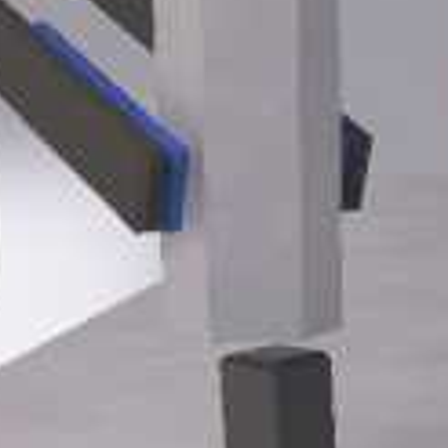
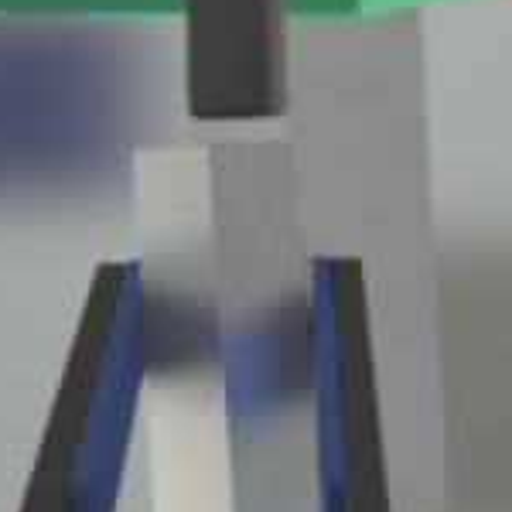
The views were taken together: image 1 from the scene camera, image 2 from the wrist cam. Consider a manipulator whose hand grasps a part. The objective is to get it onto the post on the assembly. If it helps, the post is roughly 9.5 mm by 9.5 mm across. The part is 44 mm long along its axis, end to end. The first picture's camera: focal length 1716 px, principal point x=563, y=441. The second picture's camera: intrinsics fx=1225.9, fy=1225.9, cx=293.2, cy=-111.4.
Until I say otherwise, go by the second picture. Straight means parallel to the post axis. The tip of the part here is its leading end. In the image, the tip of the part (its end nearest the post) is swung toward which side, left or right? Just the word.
left
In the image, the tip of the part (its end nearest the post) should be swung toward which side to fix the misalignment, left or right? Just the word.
right
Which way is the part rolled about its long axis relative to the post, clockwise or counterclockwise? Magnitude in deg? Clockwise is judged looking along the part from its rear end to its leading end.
10 degrees clockwise
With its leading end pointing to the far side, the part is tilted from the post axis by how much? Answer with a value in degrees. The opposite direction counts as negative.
1
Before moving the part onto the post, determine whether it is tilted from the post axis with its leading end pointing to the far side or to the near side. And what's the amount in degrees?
1 degree to the far side
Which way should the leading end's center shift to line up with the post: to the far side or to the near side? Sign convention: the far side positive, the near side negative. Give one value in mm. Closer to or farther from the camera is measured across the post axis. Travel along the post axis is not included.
0
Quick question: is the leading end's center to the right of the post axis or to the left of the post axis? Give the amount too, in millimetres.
2 mm left
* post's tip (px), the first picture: x=274, y=351
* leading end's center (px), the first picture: x=253, y=331
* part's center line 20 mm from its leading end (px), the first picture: x=250, y=156
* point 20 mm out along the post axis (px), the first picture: x=264, y=178
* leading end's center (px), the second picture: x=218, y=143
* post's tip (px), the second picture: x=239, y=118
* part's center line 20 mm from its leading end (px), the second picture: x=231, y=331
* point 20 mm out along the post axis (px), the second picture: x=243, y=304
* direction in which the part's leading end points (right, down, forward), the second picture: [-0.09, -0.97, 0.21]
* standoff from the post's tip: 3 mm
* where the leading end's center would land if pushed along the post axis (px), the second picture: x=217, y=119
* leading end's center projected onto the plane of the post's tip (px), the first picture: x=255, y=354
